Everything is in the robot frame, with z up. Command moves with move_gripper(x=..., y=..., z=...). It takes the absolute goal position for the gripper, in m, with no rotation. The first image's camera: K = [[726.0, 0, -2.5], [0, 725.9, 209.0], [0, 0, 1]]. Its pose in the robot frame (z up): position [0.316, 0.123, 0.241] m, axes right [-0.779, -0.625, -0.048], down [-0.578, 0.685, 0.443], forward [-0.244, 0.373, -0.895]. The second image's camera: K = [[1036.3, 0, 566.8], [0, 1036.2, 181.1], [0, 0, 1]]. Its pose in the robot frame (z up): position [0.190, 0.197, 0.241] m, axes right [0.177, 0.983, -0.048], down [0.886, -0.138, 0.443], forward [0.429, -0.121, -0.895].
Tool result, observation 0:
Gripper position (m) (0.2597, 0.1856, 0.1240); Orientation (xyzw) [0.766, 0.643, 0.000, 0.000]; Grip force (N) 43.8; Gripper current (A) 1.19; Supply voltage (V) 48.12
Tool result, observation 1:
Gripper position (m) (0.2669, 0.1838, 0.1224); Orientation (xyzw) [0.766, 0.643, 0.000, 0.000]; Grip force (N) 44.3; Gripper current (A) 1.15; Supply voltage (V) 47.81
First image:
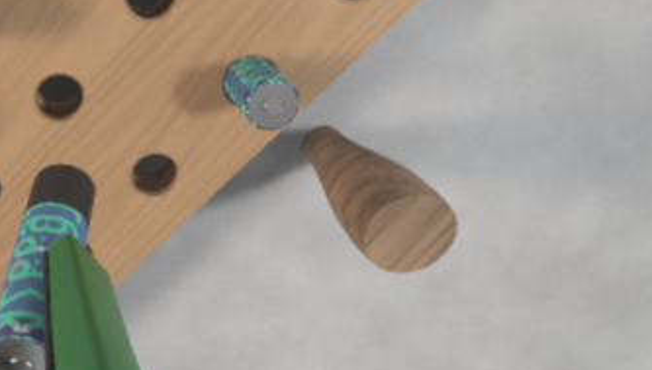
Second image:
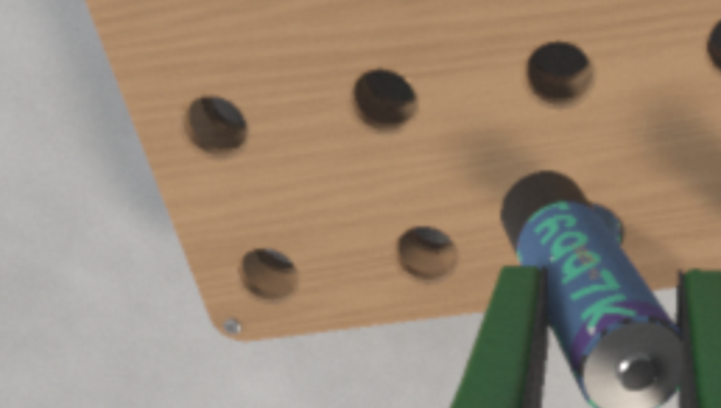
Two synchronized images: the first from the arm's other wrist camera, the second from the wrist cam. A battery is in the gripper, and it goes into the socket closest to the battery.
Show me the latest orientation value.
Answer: [0.766, 0.643, 0.000, 0.000]

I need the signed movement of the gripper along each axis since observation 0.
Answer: (0.0072, -0.0018, -0.0016)

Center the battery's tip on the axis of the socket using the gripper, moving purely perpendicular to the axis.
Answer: move_gripper(x=0.2668, y=0.1828, z=0.1224)
